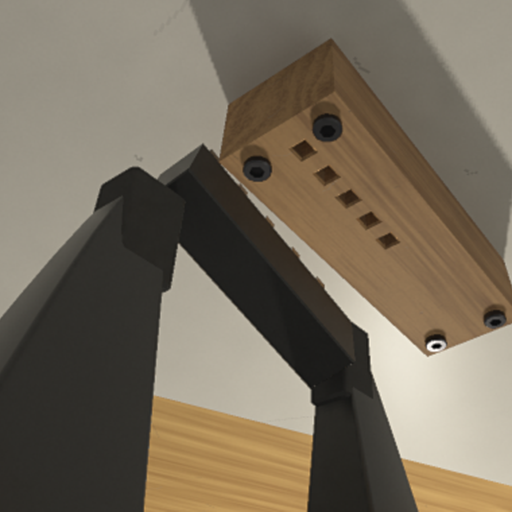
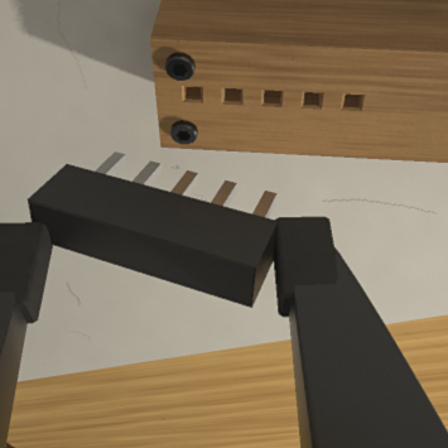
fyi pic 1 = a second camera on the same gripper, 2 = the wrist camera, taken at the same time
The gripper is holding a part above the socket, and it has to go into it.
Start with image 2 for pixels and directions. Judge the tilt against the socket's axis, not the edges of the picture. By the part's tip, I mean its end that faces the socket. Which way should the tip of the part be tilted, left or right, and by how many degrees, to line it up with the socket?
Left, 17 degrees
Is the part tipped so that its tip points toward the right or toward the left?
Its tip points toward the right.
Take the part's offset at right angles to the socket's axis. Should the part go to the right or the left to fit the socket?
It should go to the right.
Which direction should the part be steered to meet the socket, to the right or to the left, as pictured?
It should be steered to the right.
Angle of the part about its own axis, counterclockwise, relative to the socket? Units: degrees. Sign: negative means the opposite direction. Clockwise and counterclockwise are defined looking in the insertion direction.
0
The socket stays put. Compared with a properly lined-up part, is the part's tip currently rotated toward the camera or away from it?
The tip is rotated 11° away from the camera.
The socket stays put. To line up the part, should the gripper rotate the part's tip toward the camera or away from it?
Rotate the tip 11° toward the camera.
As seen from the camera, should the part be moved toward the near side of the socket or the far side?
near
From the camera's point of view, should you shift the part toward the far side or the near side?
The near side
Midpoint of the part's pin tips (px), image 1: [265, 223]
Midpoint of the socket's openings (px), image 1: [348, 198]
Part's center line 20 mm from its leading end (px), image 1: [256, 275]
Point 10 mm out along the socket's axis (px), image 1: [351, 232]
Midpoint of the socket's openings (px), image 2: [272, 98]
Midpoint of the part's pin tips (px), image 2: [192, 176]
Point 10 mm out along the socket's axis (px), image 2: [271, 132]
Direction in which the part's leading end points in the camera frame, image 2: [0.35, -0.50, 0.79]
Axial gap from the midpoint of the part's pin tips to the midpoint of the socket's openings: 14 mm
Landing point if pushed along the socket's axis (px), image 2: [199, 130]
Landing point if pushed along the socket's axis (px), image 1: [268, 176]
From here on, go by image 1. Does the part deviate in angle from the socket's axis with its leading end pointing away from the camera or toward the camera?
Away
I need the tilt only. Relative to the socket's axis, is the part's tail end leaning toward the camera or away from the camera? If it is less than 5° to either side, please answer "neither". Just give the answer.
Toward
